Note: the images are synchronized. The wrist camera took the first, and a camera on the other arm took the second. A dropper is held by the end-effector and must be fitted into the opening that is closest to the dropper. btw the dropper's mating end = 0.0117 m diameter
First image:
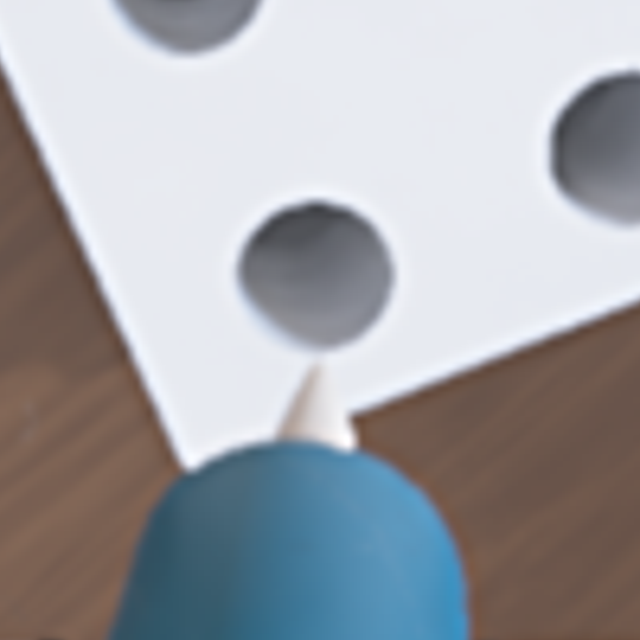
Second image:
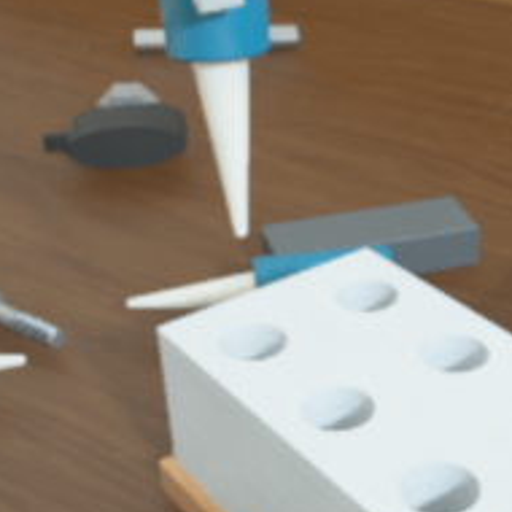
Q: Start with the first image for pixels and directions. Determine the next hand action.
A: Swing the dropper's tail end 8° right, pivoting on its tip. Shift the dropper 2.2 mm right. Then slide it straight in.
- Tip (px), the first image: x=319, y=374
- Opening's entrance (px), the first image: x=314, y=277
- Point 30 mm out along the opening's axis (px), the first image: x=350, y=382
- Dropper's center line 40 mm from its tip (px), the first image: x=295, y=593
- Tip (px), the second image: x=241, y=233
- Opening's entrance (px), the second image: x=253, y=341
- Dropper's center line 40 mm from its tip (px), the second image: x=219, y=48
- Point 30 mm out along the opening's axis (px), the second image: x=243, y=224
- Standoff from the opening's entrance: 26.7 mm
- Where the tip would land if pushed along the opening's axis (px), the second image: x=250, y=337
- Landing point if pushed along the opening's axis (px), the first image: x=292, y=282
